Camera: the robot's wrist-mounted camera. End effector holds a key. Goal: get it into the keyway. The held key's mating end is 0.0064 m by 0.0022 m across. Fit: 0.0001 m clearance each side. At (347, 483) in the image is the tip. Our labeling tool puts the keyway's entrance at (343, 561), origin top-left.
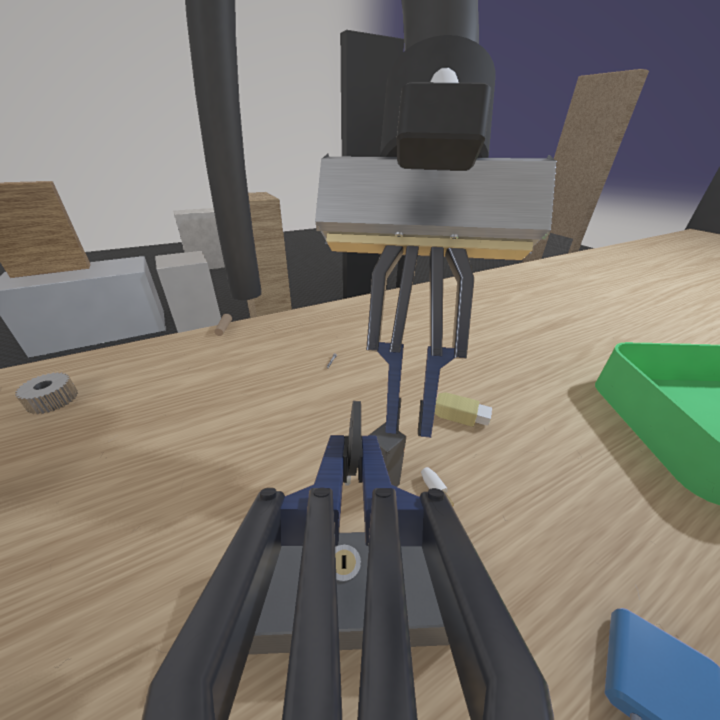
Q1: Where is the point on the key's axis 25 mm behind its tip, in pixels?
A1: (351, 453)
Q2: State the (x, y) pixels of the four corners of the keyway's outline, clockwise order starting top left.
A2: (341, 555), (346, 555), (346, 568), (341, 569)
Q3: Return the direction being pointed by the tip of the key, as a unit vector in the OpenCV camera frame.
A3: [-0.11, 0.77, 0.63]
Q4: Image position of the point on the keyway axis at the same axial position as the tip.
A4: (343, 518)
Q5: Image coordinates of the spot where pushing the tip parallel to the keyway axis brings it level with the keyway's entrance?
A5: (347, 527)
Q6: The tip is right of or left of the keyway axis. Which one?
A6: Right
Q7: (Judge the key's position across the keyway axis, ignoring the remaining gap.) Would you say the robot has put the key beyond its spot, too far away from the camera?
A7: Yes
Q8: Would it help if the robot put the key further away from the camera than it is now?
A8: No
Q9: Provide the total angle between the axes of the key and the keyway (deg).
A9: 7
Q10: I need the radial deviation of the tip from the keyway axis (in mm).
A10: 17.9
